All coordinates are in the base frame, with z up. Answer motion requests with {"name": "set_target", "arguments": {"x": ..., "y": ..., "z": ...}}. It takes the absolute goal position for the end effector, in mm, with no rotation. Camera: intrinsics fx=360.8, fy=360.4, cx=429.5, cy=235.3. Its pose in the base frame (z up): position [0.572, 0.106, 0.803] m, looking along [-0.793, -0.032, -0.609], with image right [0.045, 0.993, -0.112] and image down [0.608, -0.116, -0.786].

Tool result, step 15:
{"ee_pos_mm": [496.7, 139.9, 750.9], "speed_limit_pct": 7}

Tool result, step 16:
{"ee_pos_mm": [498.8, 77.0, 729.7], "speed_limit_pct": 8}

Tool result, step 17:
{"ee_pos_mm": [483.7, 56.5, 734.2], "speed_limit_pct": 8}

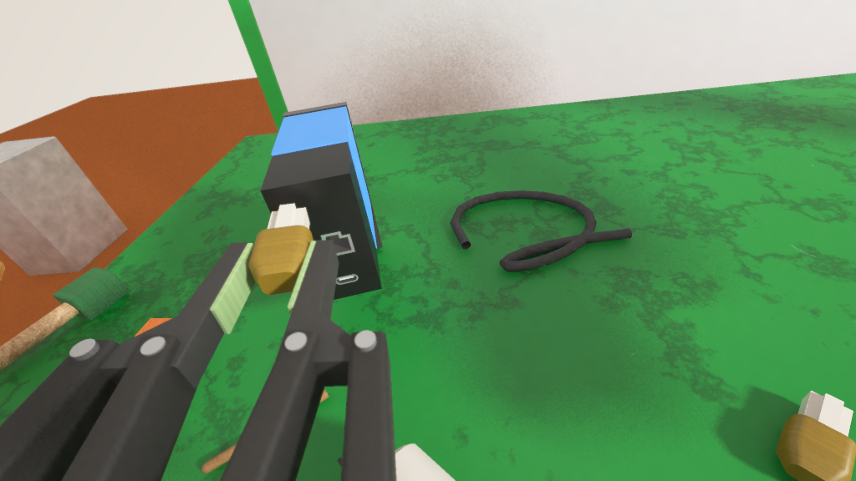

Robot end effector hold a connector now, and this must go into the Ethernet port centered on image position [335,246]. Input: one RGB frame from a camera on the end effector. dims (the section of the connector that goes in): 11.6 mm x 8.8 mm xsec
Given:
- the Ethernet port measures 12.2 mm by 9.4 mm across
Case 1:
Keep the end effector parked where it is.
{"name": "set_target", "arguments": {"x": 483.7, "y": 56.5, "z": 734.2}}
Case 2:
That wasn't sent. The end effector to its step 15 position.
{"name": "set_target", "arguments": {"x": 496.7, "y": 139.9, "z": 750.9}}
